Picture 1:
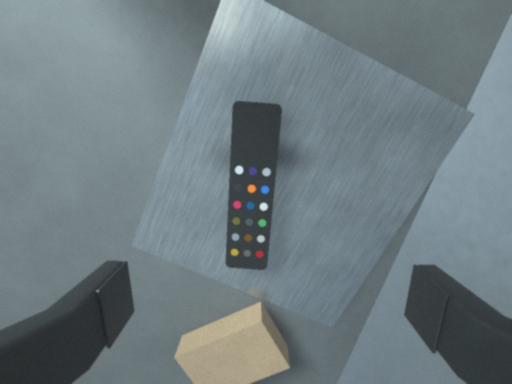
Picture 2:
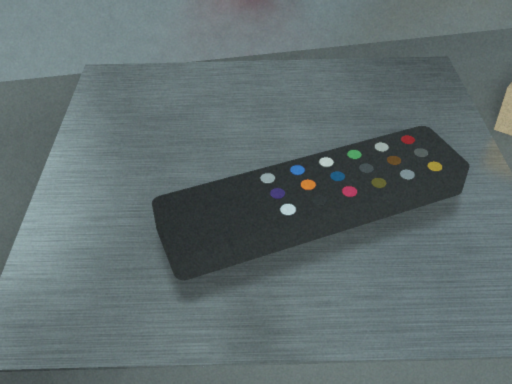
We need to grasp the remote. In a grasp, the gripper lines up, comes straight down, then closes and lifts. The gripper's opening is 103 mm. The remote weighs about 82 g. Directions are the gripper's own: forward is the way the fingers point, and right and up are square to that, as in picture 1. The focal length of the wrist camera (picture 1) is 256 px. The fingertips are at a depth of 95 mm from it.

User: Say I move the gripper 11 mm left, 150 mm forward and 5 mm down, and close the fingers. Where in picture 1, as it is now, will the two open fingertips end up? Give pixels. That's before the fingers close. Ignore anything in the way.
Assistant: (196, 192) and (305, 193)

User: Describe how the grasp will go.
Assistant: It's held firmly, and lifts cleanly.

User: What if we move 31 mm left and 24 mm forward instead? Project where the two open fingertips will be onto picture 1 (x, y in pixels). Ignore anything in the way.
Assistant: (90, 254) and (312, 256)

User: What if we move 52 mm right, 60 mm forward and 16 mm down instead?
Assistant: (265, 249) and (434, 251)

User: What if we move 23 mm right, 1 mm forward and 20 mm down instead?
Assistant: (197, 328) and (457, 332)

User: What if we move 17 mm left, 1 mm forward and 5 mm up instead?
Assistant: (85, 272) and (362, 276)
